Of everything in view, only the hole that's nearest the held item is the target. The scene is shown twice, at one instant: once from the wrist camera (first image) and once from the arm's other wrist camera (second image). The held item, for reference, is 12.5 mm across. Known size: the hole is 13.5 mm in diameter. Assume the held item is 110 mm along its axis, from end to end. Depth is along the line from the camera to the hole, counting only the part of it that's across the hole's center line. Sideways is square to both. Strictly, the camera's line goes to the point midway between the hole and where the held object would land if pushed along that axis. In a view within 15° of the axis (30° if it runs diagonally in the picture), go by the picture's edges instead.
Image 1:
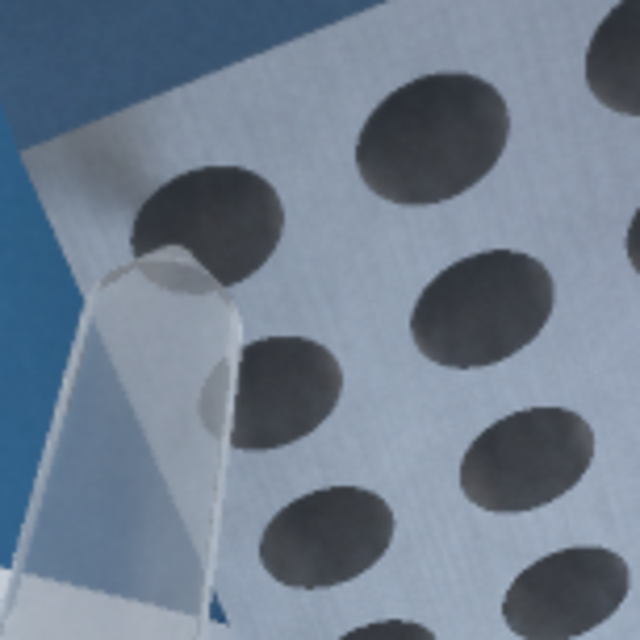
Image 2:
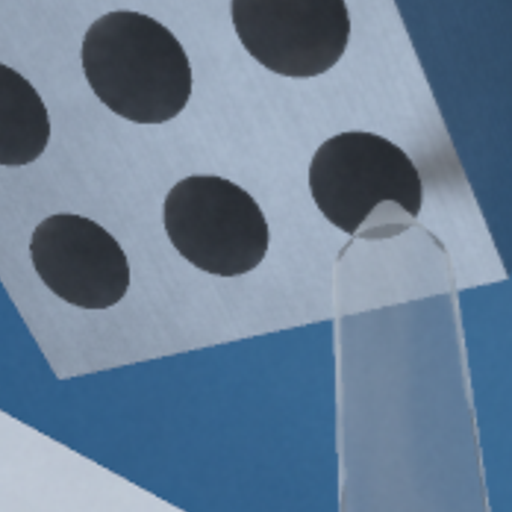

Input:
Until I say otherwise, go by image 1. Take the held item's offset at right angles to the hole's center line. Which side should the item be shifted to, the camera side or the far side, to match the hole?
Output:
The far side, 2 mm.
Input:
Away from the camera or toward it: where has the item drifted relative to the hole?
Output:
Toward it
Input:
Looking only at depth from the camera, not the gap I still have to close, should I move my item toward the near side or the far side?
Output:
Toward the far side.
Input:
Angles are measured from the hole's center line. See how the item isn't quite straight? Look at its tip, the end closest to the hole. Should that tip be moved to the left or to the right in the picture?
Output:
Left
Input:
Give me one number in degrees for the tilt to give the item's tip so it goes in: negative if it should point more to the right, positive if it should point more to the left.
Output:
+15.6°
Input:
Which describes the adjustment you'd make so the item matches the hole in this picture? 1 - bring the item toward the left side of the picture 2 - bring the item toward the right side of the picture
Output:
2
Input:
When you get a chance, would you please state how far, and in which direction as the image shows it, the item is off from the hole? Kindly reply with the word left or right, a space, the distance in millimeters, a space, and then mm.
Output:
left 4 mm
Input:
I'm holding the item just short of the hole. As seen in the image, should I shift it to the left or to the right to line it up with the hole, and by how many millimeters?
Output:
To the right, 4 mm
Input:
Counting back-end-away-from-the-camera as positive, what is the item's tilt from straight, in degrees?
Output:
-15.7 degrees
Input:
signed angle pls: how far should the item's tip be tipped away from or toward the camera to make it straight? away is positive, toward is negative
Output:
-15.7°
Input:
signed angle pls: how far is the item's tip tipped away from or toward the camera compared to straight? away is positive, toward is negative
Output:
+15.7°
